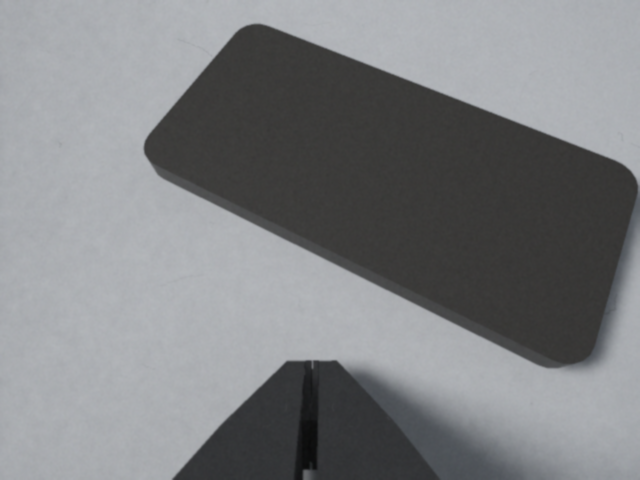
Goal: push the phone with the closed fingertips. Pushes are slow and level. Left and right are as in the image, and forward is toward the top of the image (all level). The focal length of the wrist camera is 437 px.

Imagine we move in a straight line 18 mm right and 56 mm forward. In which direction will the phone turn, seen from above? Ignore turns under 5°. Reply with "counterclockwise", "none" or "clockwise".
none
